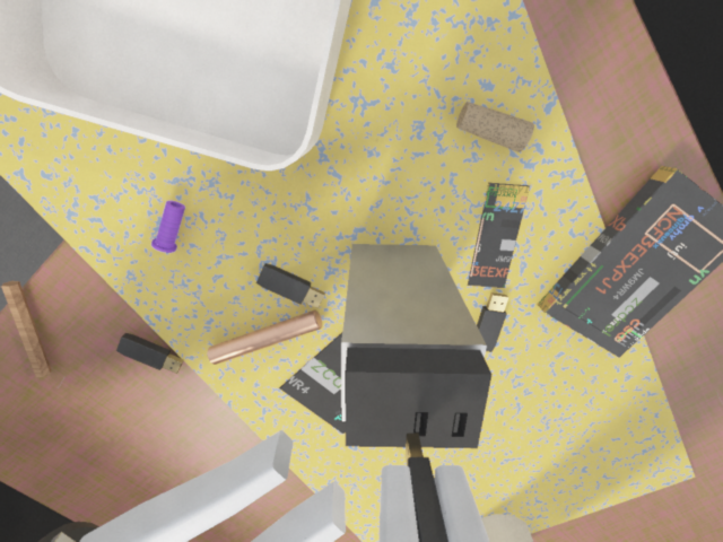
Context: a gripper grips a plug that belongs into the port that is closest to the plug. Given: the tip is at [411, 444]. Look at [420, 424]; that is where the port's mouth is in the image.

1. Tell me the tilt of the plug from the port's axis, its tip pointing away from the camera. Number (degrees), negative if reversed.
0
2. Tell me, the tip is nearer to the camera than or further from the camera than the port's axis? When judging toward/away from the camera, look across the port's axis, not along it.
further
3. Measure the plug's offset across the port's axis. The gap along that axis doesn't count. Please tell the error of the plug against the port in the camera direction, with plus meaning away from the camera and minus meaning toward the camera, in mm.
+1.1 mm
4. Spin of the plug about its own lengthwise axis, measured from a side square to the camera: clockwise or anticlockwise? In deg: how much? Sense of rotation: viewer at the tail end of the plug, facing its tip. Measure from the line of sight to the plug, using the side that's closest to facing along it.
10 degrees clockwise
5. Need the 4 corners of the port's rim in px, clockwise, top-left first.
[415, 411], [428, 412], [425, 436], [413, 436]
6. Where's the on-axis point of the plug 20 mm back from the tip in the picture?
[421, 495]
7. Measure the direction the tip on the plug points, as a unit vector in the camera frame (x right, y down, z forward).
[-0.04, -0.39, 0.92]
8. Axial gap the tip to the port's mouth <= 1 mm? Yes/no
no
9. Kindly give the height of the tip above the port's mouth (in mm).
8.1
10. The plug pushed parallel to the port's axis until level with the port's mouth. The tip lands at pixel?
[409, 427]
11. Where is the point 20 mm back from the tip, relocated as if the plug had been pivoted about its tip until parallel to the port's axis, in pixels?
[418, 496]
